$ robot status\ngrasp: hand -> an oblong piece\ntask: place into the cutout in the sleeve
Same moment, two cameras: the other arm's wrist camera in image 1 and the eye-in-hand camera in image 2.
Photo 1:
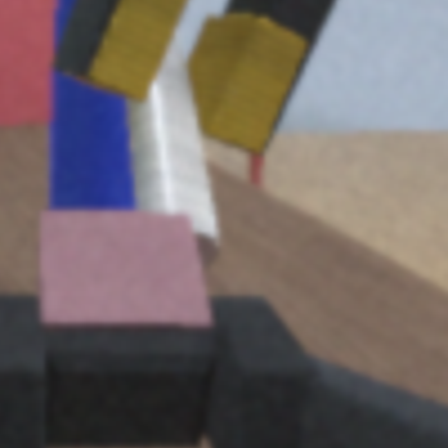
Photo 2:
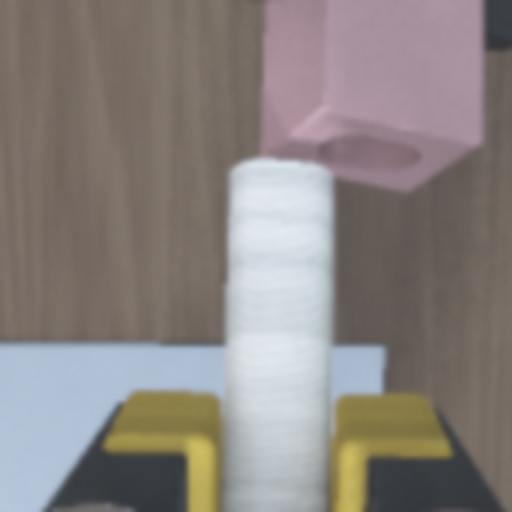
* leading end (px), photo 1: [180, 248]
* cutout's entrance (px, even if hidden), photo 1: [111, 257]
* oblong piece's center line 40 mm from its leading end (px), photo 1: [159, 98]
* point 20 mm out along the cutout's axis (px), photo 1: [103, 179]
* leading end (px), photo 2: [281, 177]
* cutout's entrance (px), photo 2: [368, 154]
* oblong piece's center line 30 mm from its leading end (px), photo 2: [277, 423]
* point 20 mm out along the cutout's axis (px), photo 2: [365, 315]
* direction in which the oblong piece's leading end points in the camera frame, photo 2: [0.04, -0.96, 0.29]
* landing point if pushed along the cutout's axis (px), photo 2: [283, 141]
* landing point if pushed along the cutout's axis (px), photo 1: [183, 267]
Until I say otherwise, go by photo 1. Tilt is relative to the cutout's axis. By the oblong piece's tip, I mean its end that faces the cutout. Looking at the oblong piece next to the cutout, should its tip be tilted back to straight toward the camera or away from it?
Its tip should be tilted back toward the camera.
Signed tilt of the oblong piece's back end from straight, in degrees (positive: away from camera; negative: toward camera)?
-4°
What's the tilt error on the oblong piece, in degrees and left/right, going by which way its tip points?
2° left
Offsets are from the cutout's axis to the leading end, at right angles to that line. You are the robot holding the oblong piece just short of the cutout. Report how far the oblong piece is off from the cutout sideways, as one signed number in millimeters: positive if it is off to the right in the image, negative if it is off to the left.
+10.0 mm
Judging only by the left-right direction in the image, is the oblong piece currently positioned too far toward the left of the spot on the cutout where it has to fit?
No
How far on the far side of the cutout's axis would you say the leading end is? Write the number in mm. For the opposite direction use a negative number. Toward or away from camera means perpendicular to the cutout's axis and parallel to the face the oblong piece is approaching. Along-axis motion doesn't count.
3.6
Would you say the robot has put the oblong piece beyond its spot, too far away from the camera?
Yes
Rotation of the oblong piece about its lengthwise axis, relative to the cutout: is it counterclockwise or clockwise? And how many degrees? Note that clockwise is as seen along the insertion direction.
counterclockwise, 16 degrees
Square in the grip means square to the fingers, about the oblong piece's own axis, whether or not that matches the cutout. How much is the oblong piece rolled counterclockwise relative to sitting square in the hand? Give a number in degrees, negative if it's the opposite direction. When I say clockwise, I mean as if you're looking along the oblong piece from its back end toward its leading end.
-9
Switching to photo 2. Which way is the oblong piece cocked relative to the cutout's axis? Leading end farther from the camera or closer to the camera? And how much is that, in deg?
farther, 4 degrees
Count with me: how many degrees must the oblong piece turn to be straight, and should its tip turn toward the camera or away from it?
4 degrees, toward the camera.
